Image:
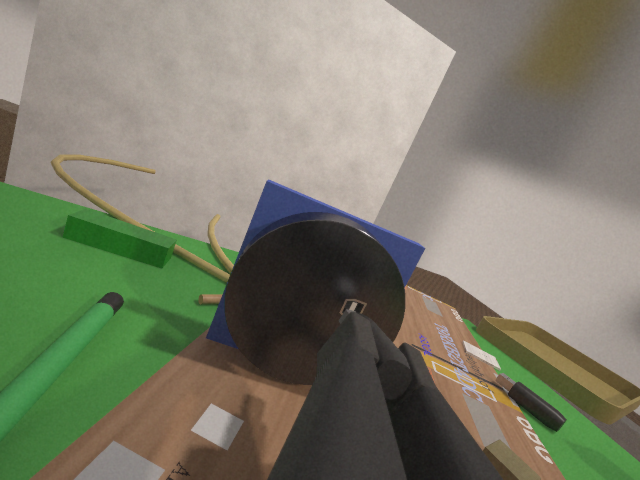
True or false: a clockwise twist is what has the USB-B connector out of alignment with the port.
True
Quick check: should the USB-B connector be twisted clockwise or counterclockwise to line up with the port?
counterclockwise
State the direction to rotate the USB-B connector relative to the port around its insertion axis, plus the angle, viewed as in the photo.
counterclockwise, 11°
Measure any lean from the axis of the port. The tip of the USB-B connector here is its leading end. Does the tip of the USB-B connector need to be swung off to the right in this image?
Yes.
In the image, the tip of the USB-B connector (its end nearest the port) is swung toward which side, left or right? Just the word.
left
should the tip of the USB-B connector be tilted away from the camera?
no
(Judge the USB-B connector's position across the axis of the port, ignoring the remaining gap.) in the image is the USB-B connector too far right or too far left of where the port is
too far left
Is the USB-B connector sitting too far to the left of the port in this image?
Yes
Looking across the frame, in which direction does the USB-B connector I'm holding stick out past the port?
To the left.
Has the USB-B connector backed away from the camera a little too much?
No
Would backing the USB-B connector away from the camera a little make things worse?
No
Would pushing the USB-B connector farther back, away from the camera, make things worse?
No
